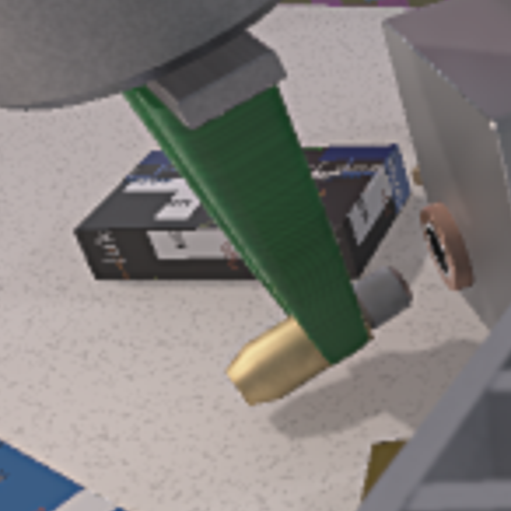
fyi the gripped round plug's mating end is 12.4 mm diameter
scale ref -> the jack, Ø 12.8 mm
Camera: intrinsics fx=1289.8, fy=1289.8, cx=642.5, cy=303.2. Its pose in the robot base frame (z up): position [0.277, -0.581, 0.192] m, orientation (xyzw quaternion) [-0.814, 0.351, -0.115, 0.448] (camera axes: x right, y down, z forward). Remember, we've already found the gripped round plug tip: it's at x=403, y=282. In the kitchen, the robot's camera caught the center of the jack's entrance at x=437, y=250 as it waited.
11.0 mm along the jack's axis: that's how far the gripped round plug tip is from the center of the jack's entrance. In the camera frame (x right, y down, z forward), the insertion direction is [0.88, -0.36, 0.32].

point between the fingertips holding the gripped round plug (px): x=332, y=335
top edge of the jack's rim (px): x=428, y=227
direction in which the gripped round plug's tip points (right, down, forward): [0.78, -0.54, 0.31]
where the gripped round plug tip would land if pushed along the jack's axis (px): x=443, y=267
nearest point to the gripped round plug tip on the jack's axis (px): x=397, y=266

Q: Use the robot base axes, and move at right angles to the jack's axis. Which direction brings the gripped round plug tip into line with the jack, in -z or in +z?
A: +z

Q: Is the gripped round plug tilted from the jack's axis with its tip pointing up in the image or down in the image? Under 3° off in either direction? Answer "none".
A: up

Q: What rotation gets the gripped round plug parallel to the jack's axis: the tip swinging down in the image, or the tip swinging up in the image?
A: down

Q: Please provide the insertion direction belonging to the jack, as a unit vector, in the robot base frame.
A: [0.97, -0.26, 0.00]

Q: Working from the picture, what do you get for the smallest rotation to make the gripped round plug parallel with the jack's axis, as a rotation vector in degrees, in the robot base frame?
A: [2, 9, -7]

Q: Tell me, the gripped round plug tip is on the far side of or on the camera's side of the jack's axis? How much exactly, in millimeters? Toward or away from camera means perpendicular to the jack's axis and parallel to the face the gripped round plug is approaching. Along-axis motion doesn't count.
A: Can't tell exactly from this view: somewhere between 7.0 mm to the camera's side and 13.0 mm to the far side. A closer look or another angle would help.

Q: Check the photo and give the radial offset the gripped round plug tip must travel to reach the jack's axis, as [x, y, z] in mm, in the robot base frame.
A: [0.4, 1.5, 4.2]
